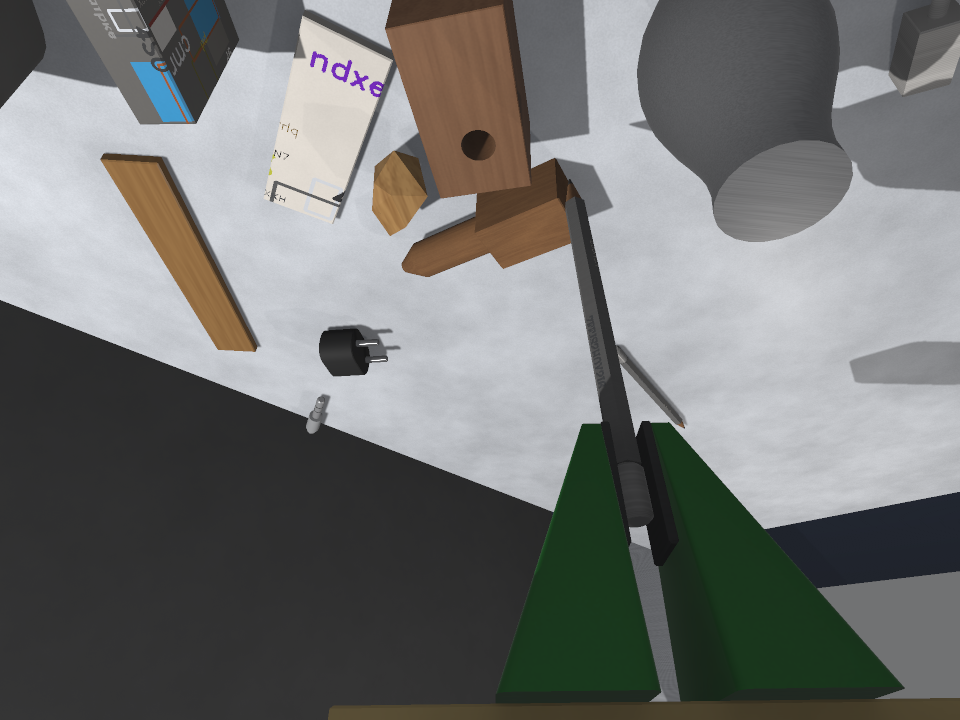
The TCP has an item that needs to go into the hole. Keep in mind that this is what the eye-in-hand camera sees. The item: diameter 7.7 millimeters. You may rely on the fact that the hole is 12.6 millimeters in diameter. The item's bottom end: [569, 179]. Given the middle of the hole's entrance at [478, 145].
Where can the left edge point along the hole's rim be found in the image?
[461, 146]

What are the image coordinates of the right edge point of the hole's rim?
[495, 144]

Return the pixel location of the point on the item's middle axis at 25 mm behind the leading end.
[577, 219]

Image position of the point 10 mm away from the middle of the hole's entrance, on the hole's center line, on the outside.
[477, 163]

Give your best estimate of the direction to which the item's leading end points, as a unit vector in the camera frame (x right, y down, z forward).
[-0.01, -0.77, 0.63]

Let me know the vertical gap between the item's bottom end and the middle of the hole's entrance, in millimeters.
2.1

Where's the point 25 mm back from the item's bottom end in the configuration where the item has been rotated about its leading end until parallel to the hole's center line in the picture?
[573, 226]

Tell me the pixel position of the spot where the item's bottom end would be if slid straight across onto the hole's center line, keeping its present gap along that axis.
[478, 149]

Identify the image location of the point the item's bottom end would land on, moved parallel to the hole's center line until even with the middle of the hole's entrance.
[569, 176]

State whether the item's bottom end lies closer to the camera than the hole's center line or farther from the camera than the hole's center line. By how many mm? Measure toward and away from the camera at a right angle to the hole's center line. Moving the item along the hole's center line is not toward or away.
15.0 mm farther

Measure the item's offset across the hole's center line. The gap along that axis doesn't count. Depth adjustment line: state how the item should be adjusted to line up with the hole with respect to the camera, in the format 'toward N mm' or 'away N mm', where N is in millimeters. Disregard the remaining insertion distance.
toward 15.0 mm

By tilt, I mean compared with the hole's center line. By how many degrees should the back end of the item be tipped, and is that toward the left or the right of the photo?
2.9°, toward the left.

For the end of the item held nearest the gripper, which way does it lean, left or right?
right

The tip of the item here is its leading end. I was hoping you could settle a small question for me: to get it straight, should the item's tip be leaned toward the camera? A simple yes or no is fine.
Yes

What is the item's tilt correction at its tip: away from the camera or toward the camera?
The tip needs 6.4° toward the camera.
